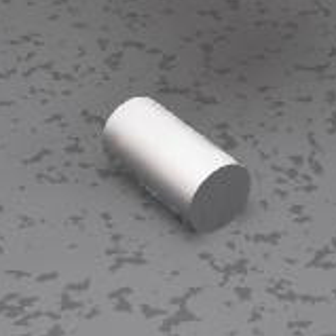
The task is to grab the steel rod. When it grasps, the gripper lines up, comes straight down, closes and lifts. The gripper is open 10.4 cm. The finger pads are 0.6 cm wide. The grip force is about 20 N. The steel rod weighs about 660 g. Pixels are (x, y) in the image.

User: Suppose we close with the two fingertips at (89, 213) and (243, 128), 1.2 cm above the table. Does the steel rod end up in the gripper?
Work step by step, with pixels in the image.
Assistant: Way in: clear.
The fingers overlap it by 2.7 cm from their tips.
Width at the pads: 3.8 cm
Once gripped, the pads press on it about 5° from head-on.
Weight: about 660 g
Center of mass: (174, 162), 0.5 cm horizontally from the middle of where it's gripped
The pads can hold that.
Answer: Yes
